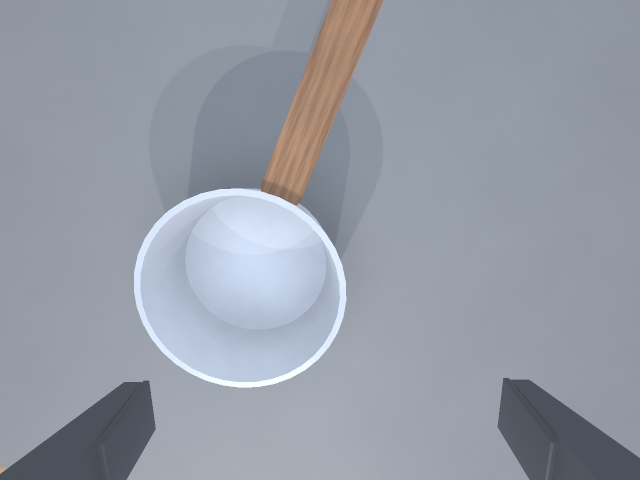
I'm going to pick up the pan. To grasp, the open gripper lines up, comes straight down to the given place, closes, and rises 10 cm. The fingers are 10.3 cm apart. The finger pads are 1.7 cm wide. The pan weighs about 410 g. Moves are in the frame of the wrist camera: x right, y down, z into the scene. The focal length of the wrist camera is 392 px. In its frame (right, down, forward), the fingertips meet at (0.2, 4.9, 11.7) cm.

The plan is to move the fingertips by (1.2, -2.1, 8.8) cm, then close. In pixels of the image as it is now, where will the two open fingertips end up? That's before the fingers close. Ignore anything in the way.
(247, 293) and (445, 291)

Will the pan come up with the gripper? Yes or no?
No
